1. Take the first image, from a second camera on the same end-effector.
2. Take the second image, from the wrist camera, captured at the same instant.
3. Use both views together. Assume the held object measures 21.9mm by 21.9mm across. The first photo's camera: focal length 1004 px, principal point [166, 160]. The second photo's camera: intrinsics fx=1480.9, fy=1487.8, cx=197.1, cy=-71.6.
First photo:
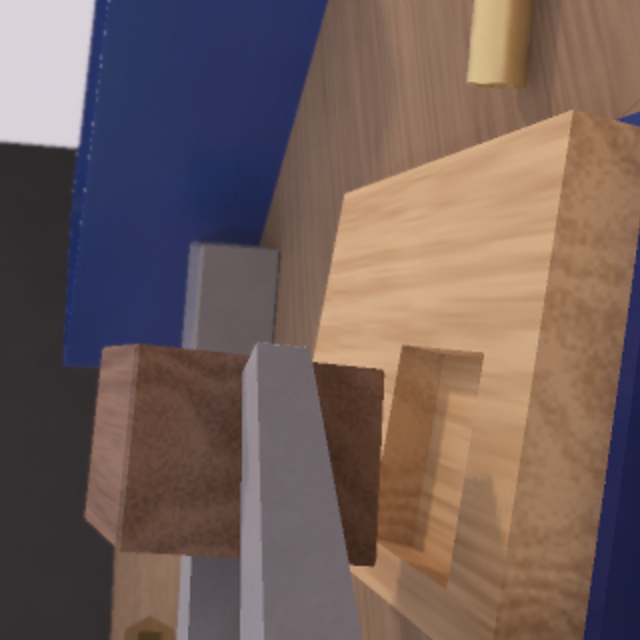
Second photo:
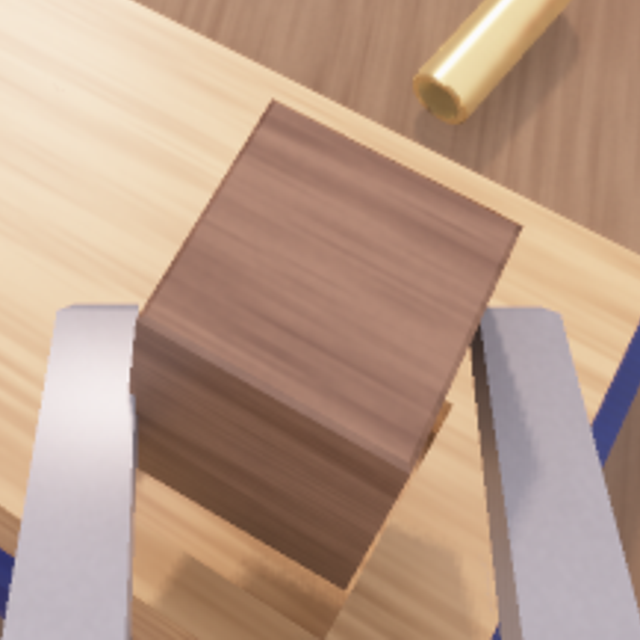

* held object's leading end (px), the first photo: [344, 457]
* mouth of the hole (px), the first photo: [421, 452]
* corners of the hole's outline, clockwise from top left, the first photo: [401, 344], [484, 352], [446, 590], [368, 537]
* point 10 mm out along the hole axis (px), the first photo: [347, 436]
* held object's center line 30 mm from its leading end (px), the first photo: [110, 438]
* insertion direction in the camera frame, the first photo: [0.97, 0.23, 0.09]
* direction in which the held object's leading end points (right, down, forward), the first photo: [0.97, 0.14, 0.21]
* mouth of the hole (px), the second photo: [267, 440]
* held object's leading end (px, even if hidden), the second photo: [286, 416]
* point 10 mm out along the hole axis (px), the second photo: [276, 386]
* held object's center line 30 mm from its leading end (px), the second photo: [336, 269]
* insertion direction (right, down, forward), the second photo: [-0.05, 0.73, 0.68]
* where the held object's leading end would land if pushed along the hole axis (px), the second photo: [276, 473]
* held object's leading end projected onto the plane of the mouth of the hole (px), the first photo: [425, 475]
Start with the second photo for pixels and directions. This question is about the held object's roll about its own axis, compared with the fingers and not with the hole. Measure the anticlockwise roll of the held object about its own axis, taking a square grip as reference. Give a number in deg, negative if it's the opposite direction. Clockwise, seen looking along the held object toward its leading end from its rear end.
-28
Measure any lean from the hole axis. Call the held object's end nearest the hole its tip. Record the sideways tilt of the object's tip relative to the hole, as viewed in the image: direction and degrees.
Left, 3°
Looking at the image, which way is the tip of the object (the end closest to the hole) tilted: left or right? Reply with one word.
left
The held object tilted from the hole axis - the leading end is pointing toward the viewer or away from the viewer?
away
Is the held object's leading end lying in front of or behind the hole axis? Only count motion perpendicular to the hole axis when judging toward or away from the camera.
in front
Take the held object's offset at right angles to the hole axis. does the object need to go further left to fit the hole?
yes
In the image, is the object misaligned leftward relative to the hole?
No
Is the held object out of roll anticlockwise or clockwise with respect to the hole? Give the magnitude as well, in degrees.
anticlockwise, 4°
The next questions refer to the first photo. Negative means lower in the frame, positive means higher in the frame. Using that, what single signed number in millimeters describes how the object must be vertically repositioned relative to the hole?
+2.6 mm
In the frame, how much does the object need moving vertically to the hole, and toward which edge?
2.6 mm, toward the top edge
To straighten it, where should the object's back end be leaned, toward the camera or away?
It should be leaned away from the camera.
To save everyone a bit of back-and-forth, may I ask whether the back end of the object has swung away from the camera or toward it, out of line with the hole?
Toward
